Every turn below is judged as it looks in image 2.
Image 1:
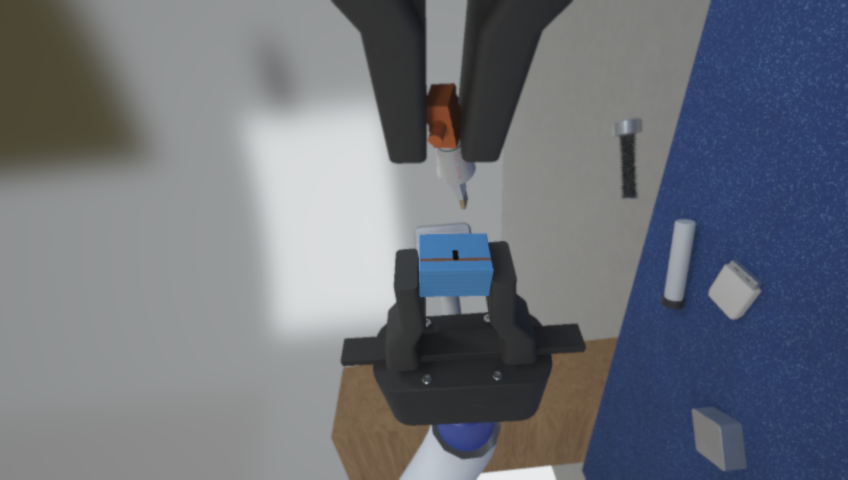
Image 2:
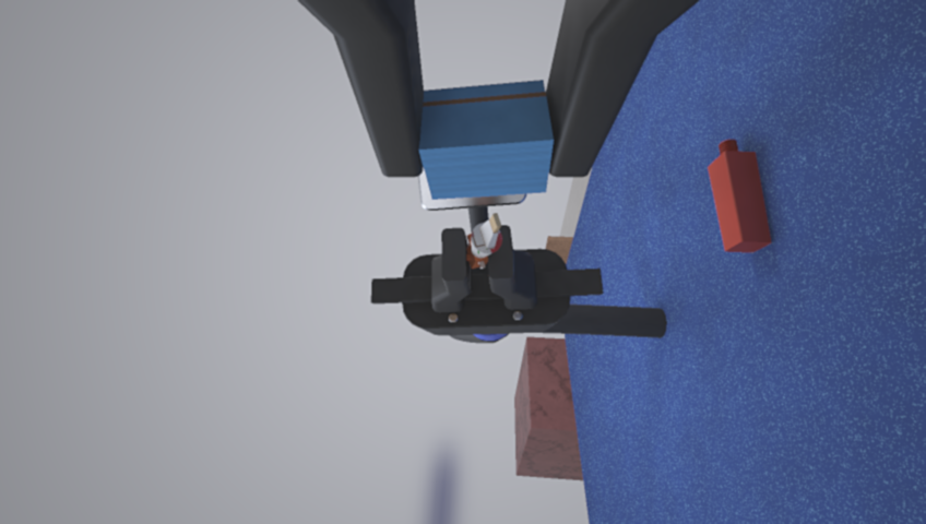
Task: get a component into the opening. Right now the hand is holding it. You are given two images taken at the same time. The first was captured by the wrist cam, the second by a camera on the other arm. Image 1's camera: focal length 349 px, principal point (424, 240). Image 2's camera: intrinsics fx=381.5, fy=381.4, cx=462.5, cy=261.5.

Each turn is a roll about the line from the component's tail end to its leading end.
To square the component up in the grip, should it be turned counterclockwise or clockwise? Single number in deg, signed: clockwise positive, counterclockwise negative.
15.3
